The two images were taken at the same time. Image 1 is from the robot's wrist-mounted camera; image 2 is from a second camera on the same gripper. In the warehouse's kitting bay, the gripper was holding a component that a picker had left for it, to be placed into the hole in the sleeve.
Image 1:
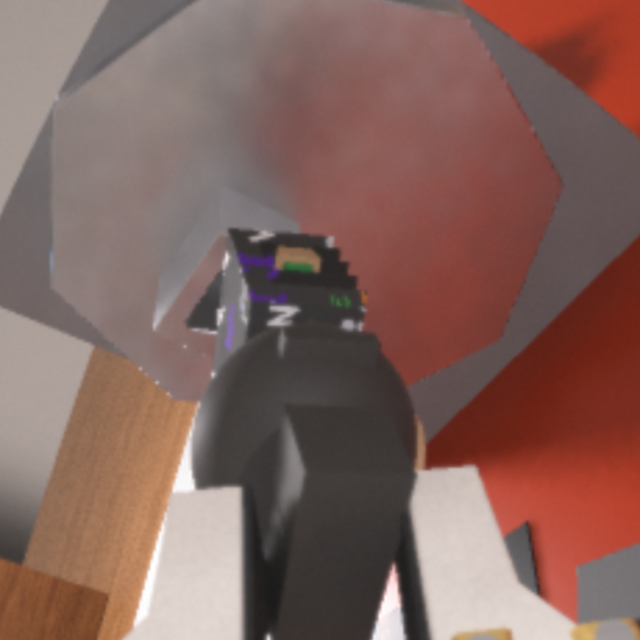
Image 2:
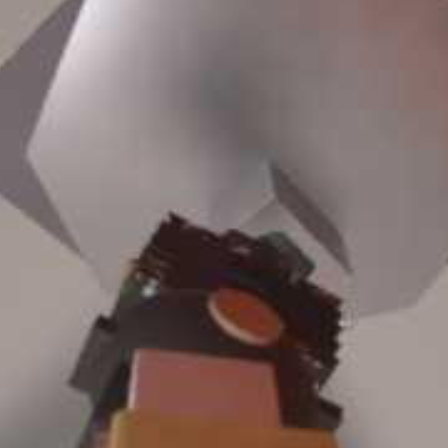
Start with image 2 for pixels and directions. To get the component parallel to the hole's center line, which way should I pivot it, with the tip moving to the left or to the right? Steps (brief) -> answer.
Tip at (249, 256)
30 mm back along its center line: (230, 310)
If it were straight, that would be at (255, 331)
The difference has a component of 21.8 px to the left
At about 4.74 px/mm, that's 21.8 / 4.74 = 4.6 mm
Its tail end leans asin(4.6 / 30) = 9° that way, so its tip points to the right
=> Left

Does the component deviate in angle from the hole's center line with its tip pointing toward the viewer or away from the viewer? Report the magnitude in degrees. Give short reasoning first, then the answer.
Tip at (249, 256)
30 mm back along its center line: (230, 310)
If it were straight, that would be at (255, 331)
The difference has a component of 21.7 px toward the viewer
At about 3.75 px/mm, that's 21.7 / 3.75 = 5.8 mm
Its tail end leans asin(5.8 / 30) = 11° that way, so its tip points away from the viewer
=> 11 degrees away

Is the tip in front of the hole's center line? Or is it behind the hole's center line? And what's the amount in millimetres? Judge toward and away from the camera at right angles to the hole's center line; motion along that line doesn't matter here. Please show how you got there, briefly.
Image 2: tip at (249, 256), hole at (282, 261)
Image 1: tip at (254, 294), hole at (226, 303)
Let g be the gap along the axis, d the offset away from image 2's camera, and s the offset to the right in image 2
s ≈ -8.2 mm
In image 2 it looks -2.3 mm out along the axis: 0.55 g + 0.84 d + 0.03 s = -2.3
In image 1 it looks 6.2 mm across the axis (right is positive): -0.89 d + 0.45 s = 6.2
Solving: g = 13.2 mm, d = -11.1 mm
=> 11.1 mm in front

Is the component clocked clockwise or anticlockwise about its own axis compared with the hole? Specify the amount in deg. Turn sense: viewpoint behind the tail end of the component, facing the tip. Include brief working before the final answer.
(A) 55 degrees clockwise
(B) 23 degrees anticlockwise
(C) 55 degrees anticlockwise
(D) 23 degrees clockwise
Across its tip, its midline runs from (213, 238) to (284, 274)
Matched to the hole, that would run from (223, 227) to (274, 285)
So it's rolled about 23° anticlockwise
=> B
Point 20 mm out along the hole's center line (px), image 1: (224, 356)
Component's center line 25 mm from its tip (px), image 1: (270, 343)
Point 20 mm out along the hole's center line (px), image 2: (289, 305)
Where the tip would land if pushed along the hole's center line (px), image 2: (246, 229)
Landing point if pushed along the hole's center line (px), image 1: (254, 261)

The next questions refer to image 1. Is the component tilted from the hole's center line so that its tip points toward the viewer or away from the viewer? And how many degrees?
13 degrees away
